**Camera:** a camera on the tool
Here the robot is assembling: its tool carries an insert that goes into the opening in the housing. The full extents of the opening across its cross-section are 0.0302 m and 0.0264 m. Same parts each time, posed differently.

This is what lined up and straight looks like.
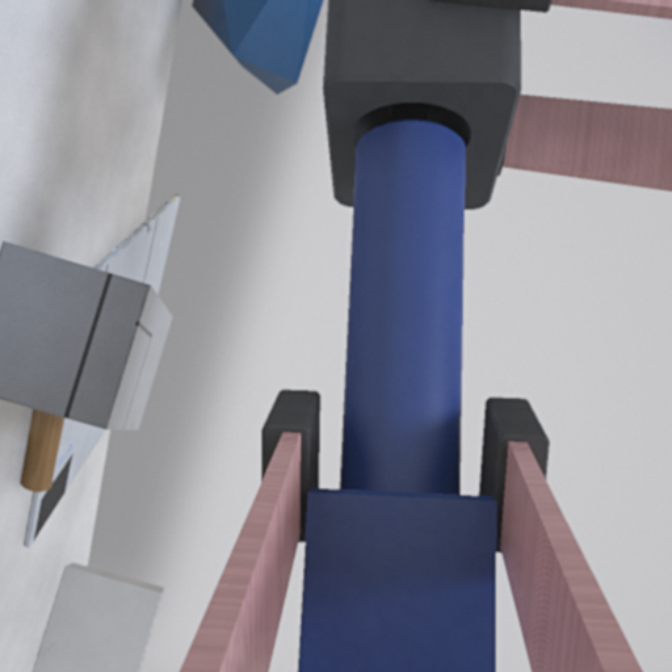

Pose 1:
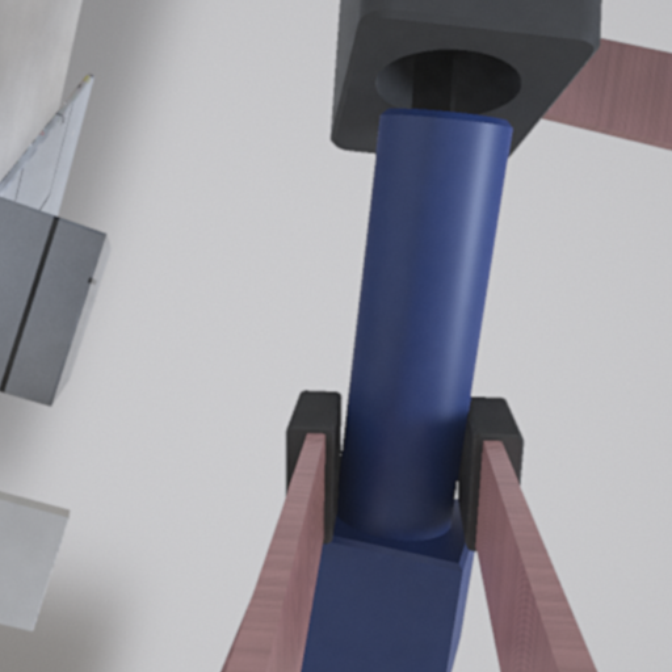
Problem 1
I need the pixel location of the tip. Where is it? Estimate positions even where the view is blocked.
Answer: [446, 115]

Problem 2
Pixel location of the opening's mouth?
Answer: [447, 86]

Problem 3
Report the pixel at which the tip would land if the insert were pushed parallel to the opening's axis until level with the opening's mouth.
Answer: [448, 84]

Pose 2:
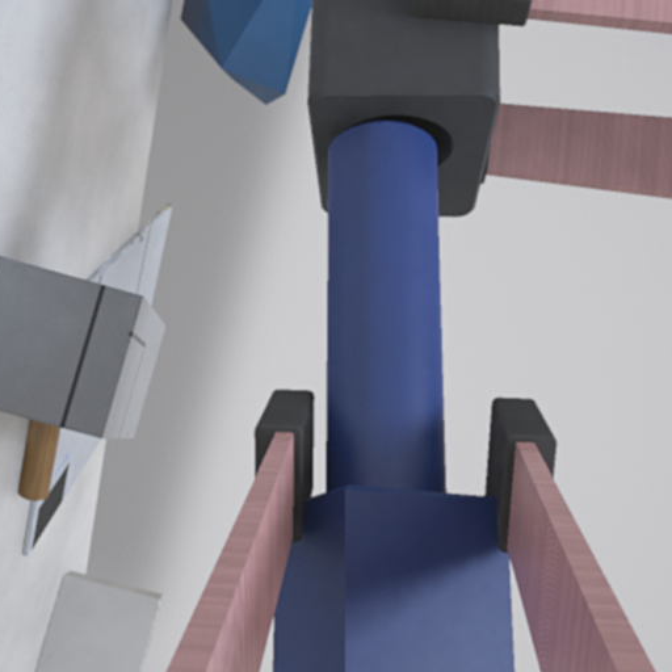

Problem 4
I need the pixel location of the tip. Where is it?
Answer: [382, 148]

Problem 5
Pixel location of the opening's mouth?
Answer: [394, 147]

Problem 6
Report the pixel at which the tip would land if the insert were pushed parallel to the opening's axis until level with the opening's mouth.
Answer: [382, 138]

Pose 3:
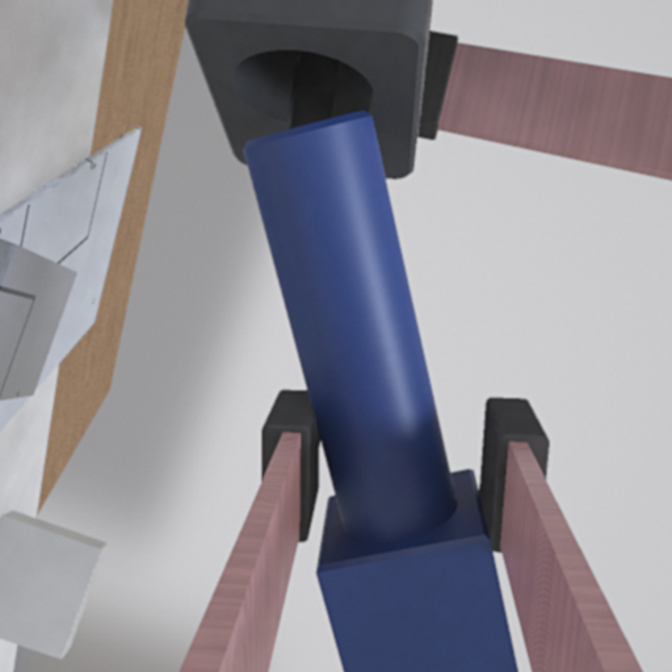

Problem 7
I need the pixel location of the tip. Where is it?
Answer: [305, 125]

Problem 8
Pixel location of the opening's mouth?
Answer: [303, 91]

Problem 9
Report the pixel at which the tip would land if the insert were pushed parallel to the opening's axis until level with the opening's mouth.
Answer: [310, 87]
